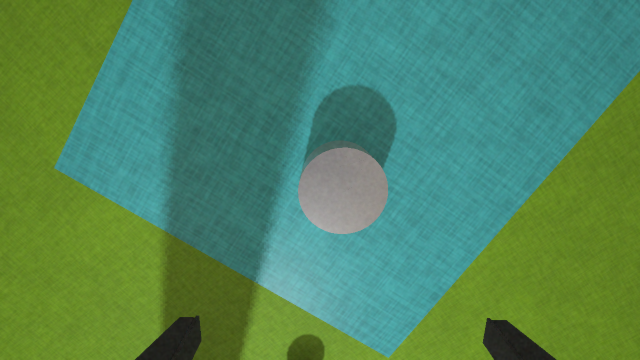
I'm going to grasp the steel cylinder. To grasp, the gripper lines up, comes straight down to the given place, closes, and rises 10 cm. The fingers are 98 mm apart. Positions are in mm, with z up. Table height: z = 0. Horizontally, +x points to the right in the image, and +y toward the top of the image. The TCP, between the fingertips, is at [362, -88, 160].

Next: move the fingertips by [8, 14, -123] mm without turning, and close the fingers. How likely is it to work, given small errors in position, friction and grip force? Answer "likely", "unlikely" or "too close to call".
too close to call
